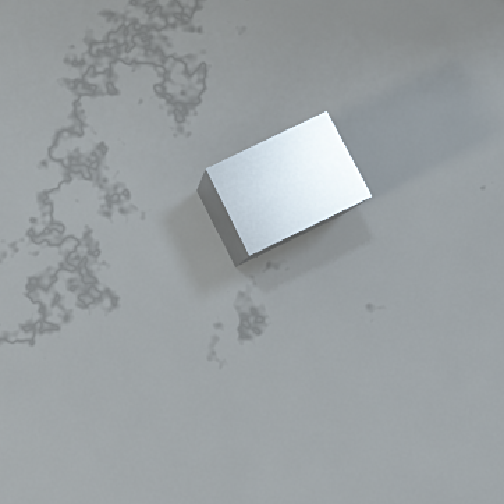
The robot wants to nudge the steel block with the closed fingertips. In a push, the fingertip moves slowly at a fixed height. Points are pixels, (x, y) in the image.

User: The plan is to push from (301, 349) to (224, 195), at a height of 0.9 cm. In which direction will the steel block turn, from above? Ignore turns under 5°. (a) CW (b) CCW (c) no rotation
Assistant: a
